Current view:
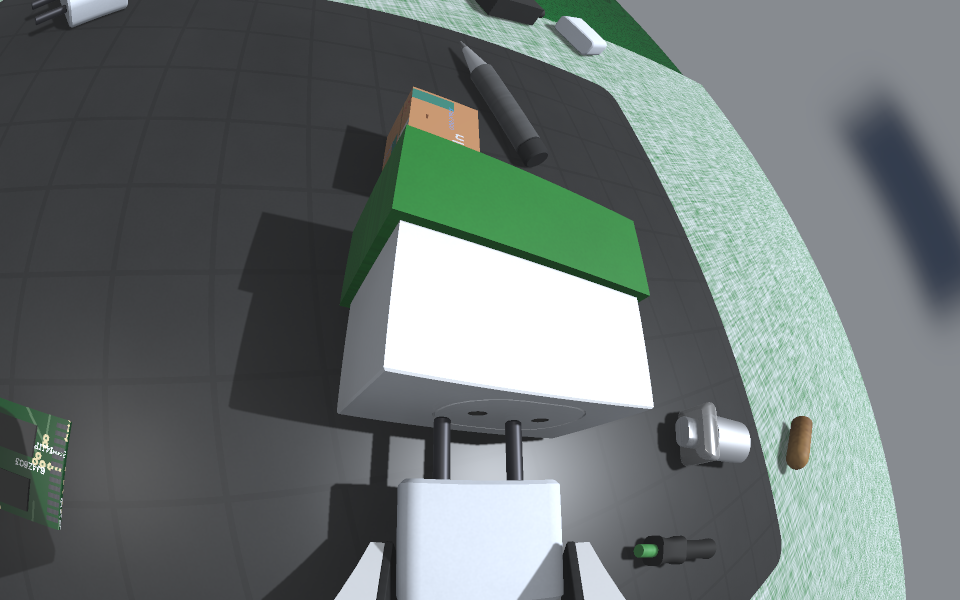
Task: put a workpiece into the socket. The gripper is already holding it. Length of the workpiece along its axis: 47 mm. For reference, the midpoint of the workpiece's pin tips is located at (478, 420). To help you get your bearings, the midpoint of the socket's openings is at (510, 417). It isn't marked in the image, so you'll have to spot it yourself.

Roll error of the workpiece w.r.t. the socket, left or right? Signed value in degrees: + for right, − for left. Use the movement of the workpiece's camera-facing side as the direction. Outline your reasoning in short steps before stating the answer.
Across its tip, its midline runs from (434, 417) to (520, 421)
Matched to the socket, that would run from (437, 415) to (515, 423)
So it's rolled about 15° left
Final answer: -15

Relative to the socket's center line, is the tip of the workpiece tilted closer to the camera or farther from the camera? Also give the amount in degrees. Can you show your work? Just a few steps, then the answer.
If it were straight, the workpiece would be seen about 78° from end-on
It's seen about 77° from end-on
Its back end leans 78 - 77 = 1° closer to the camera, so its tip points farther from the camera
Final answer: Farther, 1°

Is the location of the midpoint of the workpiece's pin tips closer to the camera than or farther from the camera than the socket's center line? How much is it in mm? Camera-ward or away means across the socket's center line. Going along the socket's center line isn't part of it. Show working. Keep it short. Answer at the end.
Tip at (478, 420), socket at (510, 417)
Gap along the axis ≈ 0.2 mm
Pushed straight in, it lands at (478, 419)
Its miss has a component of 1.5 px farther from the camera
Scale that way ≈ 0.81 px/mm
Offset = 1.5 / 0.81 = 1.9 mm
Final answer: Farther, 1.9 mm

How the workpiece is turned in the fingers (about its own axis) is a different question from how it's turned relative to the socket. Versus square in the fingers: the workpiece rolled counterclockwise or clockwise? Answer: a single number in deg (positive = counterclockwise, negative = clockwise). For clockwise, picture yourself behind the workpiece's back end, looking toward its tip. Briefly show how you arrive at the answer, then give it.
Across its tip, its midline runs from (434, 417) to (520, 421)
Square in the fingers, that would run from (434, 420) to (522, 419)
So it's rolled about 14° clockwise
Final answer: -14
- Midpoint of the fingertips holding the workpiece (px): (479, 558)
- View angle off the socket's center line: 78°
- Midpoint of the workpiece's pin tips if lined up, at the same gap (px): (510, 418)
